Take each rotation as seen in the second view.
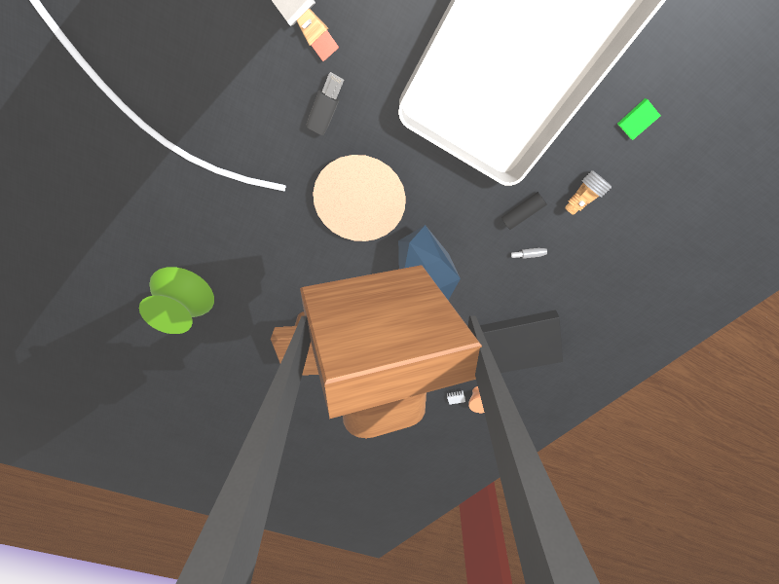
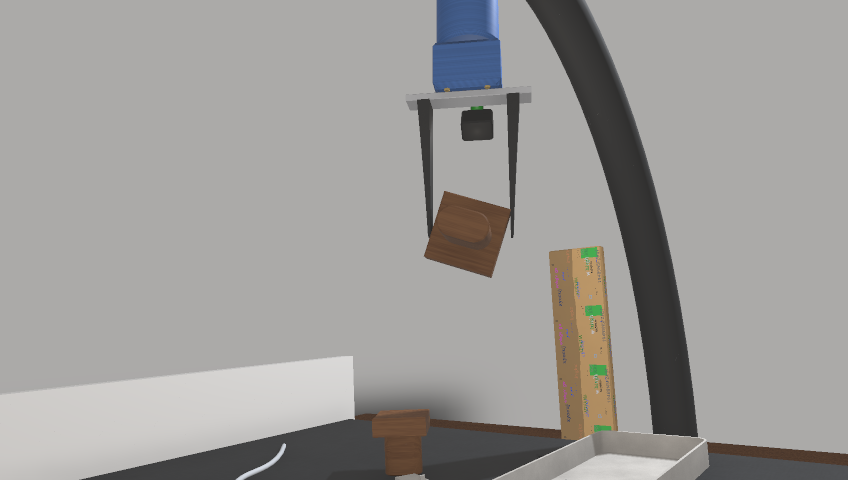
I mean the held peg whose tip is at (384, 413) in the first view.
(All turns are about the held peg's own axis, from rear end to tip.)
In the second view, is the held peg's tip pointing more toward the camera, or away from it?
toward
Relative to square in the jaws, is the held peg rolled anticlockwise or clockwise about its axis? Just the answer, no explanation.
clockwise
